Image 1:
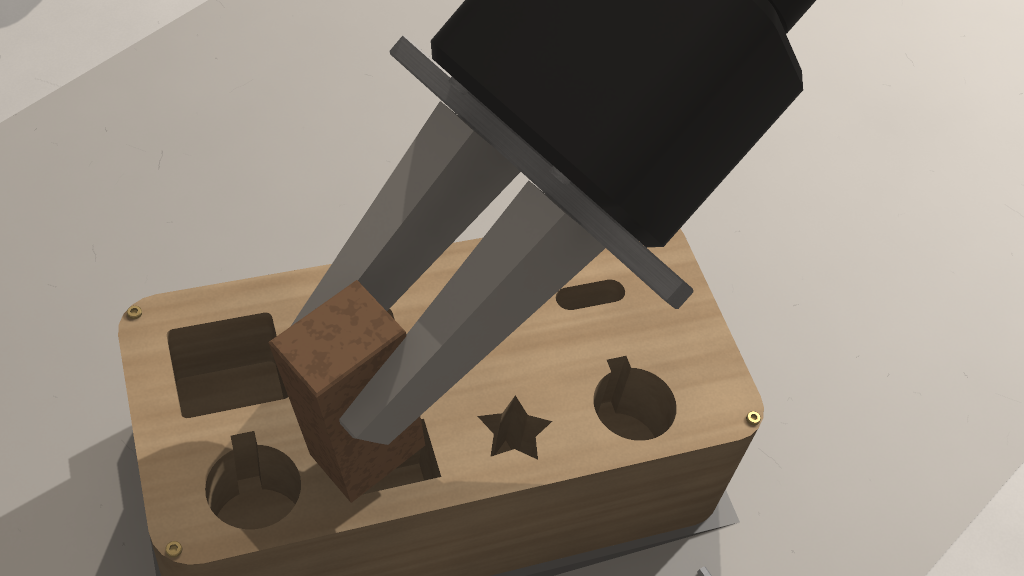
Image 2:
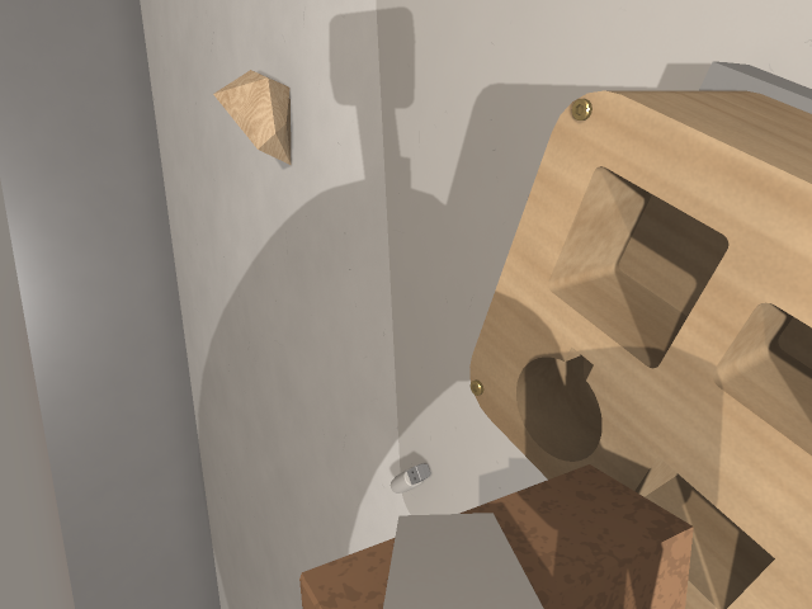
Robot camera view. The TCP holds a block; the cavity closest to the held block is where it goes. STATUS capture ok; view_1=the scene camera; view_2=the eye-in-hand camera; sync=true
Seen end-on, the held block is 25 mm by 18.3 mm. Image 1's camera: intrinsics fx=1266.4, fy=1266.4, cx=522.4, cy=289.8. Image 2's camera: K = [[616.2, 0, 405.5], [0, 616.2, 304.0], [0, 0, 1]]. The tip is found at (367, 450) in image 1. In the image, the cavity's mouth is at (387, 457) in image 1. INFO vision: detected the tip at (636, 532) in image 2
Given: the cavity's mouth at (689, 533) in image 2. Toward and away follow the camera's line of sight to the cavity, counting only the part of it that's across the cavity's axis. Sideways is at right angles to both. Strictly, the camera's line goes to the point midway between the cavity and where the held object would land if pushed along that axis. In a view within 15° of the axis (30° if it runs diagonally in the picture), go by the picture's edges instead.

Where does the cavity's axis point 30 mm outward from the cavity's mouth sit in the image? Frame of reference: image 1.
(391, 401)

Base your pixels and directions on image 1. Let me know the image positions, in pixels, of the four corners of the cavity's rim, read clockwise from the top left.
(334, 437), (423, 418), (441, 476), (349, 497)

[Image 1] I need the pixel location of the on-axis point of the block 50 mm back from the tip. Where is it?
(345, 365)

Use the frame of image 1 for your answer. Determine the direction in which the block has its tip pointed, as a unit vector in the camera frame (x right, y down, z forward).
[0.00, 0.51, 0.86]

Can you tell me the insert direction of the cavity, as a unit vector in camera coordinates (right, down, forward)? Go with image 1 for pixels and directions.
[-0.12, 0.58, 0.80]

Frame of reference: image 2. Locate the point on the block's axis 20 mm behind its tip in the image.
(558, 568)

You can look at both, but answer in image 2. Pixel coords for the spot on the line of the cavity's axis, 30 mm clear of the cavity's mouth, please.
(596, 606)

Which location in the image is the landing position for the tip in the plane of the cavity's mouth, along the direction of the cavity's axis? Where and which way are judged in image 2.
(661, 514)

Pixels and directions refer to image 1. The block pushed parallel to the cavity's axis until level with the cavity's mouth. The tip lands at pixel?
(367, 466)

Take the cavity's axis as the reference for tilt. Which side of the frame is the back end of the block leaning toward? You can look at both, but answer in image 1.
Left

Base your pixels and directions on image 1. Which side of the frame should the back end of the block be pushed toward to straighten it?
Right

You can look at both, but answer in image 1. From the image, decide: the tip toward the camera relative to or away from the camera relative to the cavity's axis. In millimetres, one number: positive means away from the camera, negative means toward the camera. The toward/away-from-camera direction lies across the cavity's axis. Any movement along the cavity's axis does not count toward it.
-3

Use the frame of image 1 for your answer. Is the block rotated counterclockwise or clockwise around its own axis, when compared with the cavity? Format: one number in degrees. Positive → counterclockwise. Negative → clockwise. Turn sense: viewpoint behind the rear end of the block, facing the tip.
+24

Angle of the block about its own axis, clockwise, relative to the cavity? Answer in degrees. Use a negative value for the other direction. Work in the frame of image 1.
-24

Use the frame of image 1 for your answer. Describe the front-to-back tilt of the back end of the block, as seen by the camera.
Leaning toward the camera

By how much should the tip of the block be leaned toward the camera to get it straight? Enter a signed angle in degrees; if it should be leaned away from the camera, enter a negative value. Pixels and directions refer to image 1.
5°
